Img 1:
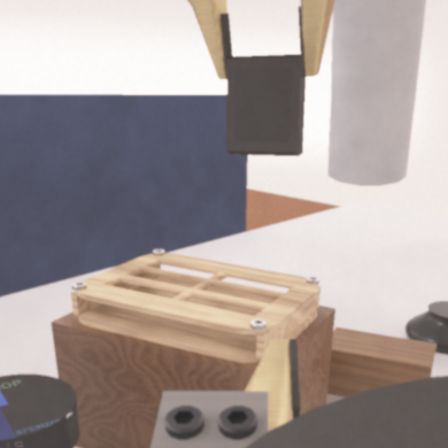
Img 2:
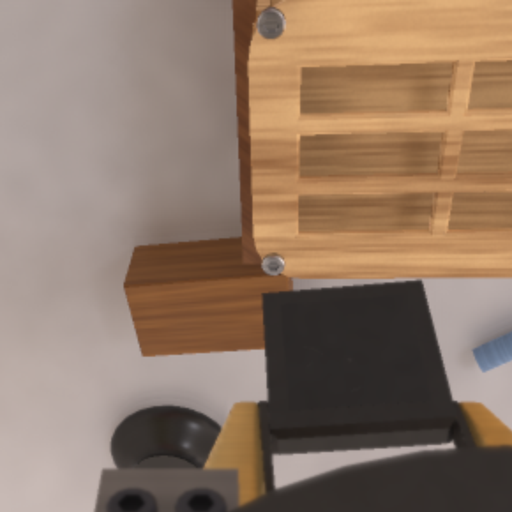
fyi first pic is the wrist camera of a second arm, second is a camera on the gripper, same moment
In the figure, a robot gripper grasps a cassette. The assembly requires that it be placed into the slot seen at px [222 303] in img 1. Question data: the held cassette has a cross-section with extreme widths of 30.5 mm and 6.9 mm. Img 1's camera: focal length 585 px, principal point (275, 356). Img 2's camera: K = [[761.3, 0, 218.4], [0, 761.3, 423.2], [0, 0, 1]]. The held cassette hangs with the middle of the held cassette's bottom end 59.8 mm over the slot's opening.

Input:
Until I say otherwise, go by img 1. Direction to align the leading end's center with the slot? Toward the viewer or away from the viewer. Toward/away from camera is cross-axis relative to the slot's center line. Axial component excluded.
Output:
Toward
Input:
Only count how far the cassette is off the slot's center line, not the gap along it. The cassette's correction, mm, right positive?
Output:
-15.9 mm
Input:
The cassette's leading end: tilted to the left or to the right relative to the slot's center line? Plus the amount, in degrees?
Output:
0°
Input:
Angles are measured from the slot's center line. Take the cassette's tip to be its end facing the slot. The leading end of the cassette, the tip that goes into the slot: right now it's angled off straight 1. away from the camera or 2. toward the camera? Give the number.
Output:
2
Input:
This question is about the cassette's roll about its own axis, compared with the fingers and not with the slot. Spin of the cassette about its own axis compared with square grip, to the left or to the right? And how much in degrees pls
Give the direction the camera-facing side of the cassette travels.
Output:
6° right
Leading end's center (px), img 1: (264, 155)
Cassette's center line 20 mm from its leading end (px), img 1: (265, 101)
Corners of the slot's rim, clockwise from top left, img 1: (180, 299), (194, 291), (265, 306), (253, 315)
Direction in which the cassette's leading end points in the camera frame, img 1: [-0.03, 0.95, 0.30]
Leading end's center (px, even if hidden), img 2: (340, 295)
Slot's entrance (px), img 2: (374, 91)
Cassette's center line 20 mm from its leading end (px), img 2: (351, 370)
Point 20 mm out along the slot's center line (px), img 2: (381, 126)
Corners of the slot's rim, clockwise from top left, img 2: (300, 68), (454, 63), (447, 113), (300, 117)
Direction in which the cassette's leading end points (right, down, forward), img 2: [0.00, -0.78, 0.63]
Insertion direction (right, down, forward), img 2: [0.08, -0.69, 0.72]
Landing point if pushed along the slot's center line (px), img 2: (331, 160)
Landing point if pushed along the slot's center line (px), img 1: (259, 295)
